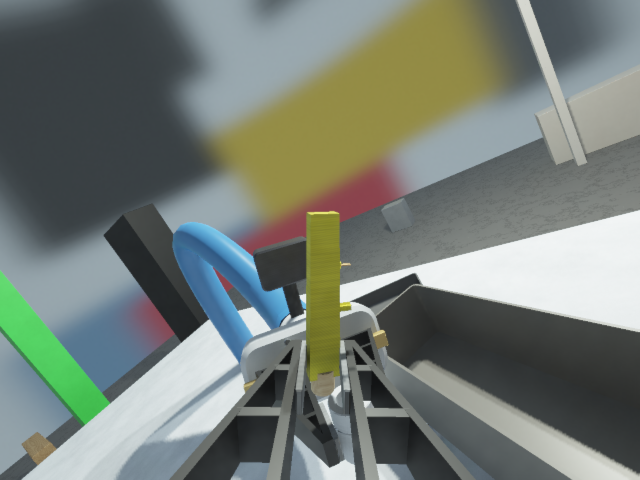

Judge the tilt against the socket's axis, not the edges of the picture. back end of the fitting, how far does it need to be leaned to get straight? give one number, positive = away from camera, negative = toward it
+4.5°
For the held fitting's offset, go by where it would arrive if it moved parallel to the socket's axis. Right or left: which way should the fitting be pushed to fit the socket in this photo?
It should be pushed to the right.
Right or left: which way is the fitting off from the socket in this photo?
It's off to the left.
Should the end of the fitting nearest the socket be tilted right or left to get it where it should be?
right
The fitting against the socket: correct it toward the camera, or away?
toward the camera
